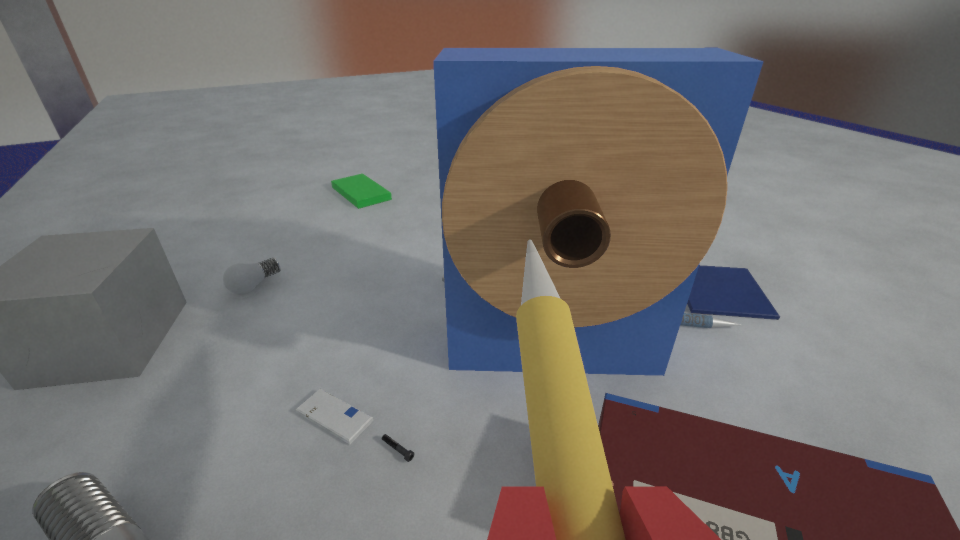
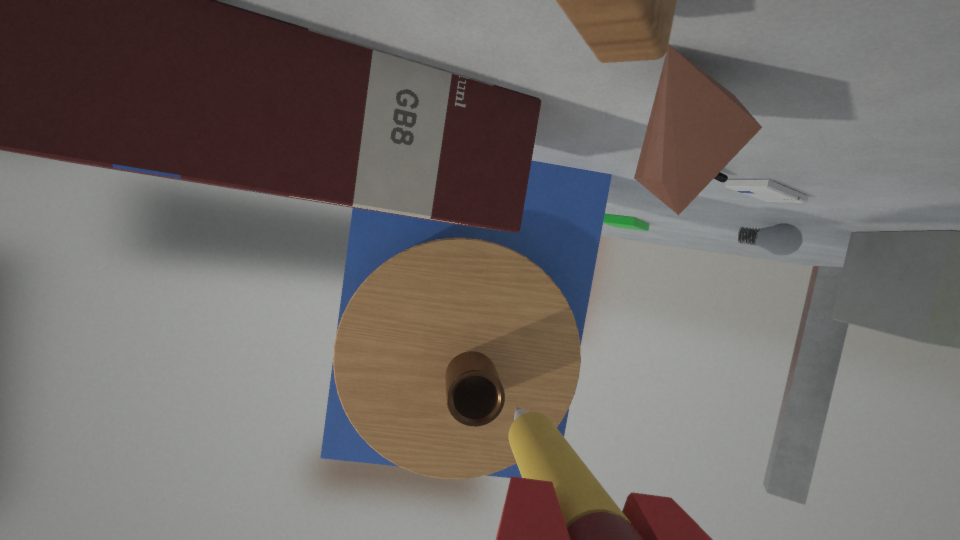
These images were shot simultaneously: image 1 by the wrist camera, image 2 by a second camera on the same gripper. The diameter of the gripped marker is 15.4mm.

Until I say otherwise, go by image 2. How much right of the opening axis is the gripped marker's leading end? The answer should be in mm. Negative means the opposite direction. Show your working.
Leading end at [517, 409], opening at [475, 398]
Gap along the axis ≈ 3.2 mm
Pushed straight in, it lands at [516, 406]
Its miss has a component of 36.1 px right
Scale that way ≈ 2.51 px/mm
Offset = 36.1 / 2.51 = 14.4 mm
=> 14.4
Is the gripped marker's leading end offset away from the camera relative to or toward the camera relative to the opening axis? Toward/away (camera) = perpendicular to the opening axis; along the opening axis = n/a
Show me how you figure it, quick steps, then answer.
Image 2: leading end at [517, 409], opening at [475, 398]
Image 1: leading end at [529, 241], opening at [576, 240]
Let g be the gap along the axis, d the offset away from image 2's camera, and s the offset to the right in image 2
s ≈ 14.4 mm
In image 2 it looks 7.4 mm out along the axis: 0.38 g + 0.92 d - 0.09 s = 7.4
In image 1 it looks -4.3 mm out along the axis: 0.51 g - 0.86 d + 0.08 s = -4.3
Solving: g = 3.1 mm, d = 8.2 mm
=> away
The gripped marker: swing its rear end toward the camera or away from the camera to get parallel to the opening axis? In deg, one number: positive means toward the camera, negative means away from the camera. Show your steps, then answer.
If it were straight, the gripped marker would be seen about 25° from end-on
It's seen about 16° from end-on
Its rear end leans 25 - 16 = 9° toward the camera, so its leading end points away from the camera
=> -9
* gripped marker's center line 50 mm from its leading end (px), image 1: [550, 359]
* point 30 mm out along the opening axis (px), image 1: [591, 289]
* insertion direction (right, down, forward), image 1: [0.04, -0.55, 0.84]
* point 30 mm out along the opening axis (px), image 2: [483, 433]
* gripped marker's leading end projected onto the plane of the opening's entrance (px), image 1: [529, 237]
